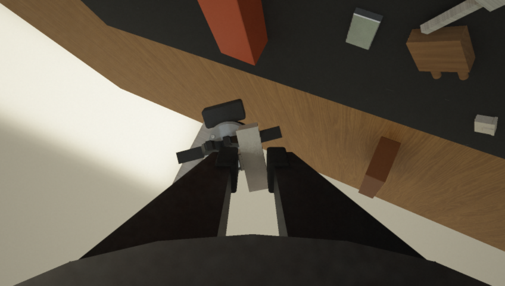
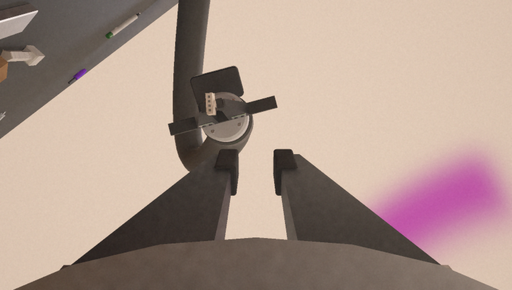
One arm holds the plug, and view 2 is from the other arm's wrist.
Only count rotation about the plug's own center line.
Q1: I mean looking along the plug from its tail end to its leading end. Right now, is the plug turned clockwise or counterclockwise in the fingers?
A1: counterclockwise
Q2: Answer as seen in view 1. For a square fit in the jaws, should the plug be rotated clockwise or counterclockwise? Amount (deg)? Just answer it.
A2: clockwise, 12 degrees
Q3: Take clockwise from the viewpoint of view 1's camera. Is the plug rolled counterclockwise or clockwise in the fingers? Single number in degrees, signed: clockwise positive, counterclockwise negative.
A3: -12
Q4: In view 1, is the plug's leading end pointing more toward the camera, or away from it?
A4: away
